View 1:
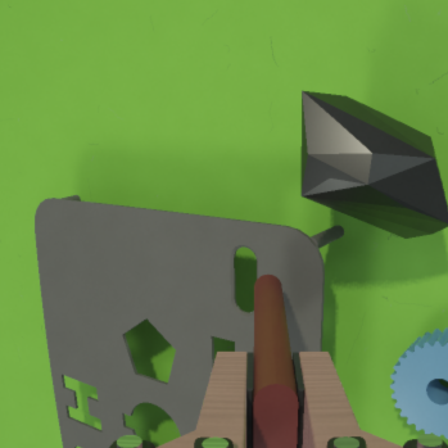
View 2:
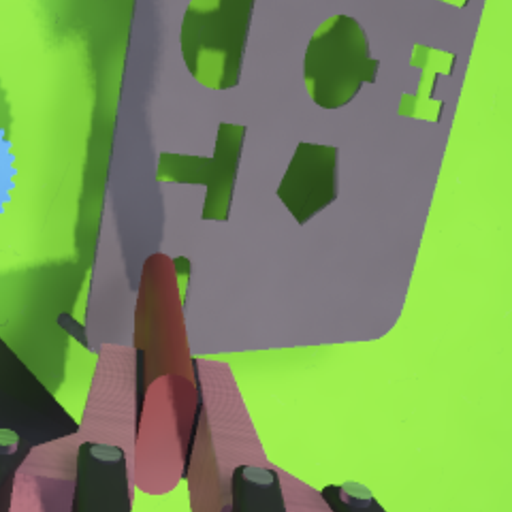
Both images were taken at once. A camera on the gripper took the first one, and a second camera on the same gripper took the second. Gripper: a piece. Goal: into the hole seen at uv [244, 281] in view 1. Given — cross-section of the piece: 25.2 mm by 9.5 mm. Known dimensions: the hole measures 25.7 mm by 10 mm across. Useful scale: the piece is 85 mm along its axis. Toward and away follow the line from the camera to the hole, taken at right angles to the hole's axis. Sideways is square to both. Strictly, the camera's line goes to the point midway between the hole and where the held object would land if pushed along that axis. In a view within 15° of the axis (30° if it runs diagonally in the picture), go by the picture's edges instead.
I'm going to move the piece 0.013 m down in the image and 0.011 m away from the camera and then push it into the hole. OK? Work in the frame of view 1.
Not yet. That move goes the wrong way. Tilt the piece's tail end 16° up in the image and 27° away from the camera, pivoting on its leading end. Move the piece 0.013 m up in the image and 0.011 m away from the camera. Then push it straight in.
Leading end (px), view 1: (267, 309)
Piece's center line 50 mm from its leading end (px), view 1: (271, 369)
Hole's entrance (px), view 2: (176, 294)
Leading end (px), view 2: (154, 293)
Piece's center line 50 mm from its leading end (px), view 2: (158, 360)
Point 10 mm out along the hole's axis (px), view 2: (193, 304)
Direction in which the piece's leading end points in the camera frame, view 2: [-0.01, -0.26, 0.96]
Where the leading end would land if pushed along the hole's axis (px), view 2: (135, 281)
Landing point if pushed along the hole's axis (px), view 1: (282, 300)
